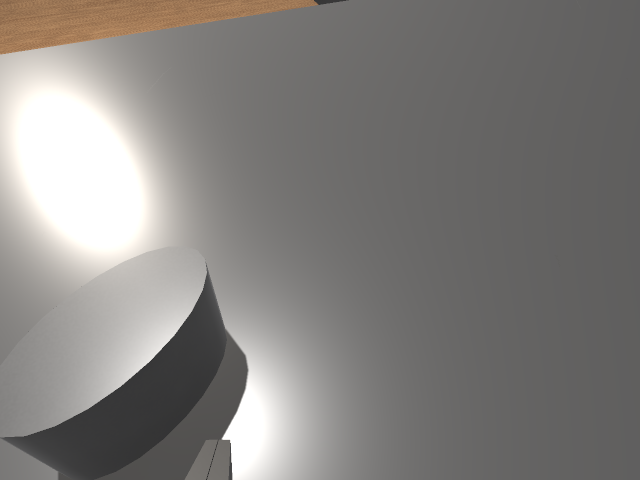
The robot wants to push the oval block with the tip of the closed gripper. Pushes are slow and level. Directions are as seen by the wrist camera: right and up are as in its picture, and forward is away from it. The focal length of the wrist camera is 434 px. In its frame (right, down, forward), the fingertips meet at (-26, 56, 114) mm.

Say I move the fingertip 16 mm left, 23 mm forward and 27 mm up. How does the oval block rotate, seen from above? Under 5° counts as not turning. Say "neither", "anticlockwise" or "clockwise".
anticlockwise
